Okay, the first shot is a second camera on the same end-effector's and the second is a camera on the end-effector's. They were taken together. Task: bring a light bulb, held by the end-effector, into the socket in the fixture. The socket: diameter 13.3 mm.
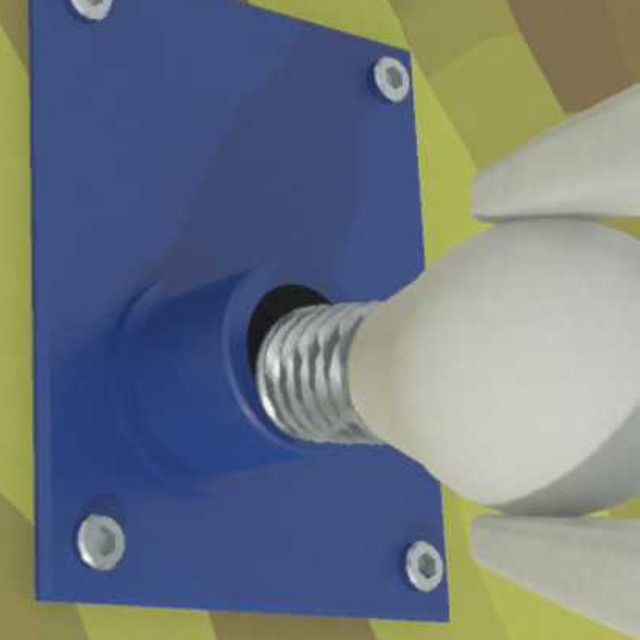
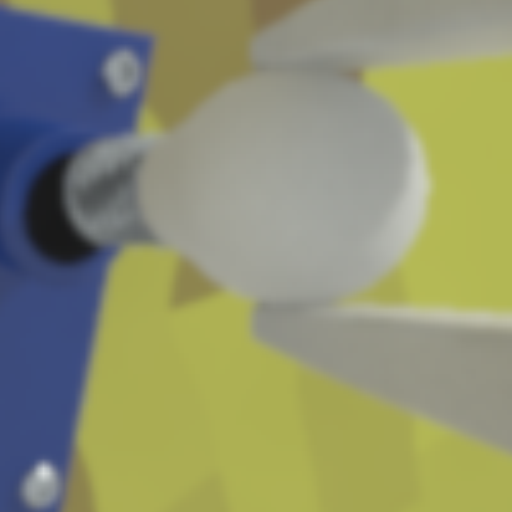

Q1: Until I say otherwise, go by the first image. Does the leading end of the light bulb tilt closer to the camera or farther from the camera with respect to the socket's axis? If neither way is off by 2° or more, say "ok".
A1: farther
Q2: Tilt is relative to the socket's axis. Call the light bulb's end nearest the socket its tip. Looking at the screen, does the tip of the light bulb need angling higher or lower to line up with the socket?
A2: Lower
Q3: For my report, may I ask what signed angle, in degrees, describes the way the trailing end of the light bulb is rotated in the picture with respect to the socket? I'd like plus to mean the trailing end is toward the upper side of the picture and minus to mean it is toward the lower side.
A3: -9°
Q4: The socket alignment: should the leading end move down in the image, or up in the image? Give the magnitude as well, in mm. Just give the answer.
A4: up, 1.7 mm
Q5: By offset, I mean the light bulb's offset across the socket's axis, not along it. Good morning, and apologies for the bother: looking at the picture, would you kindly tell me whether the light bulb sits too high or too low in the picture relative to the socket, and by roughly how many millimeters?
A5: Too low, by 1.7 mm
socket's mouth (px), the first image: (303, 355)
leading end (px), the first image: (306, 374)
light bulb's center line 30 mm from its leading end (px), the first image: (595, 366)
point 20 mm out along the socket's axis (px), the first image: (482, 303)
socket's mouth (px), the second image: (72, 208)
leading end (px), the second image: (106, 192)
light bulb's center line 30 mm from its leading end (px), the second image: (331, 185)
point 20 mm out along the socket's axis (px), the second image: (190, 243)
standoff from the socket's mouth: 2.6 mm
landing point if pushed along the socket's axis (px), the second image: (93, 188)
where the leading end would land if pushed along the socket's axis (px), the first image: (286, 380)
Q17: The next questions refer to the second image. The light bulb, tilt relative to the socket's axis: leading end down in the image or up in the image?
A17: down
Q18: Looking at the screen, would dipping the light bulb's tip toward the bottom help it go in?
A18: No
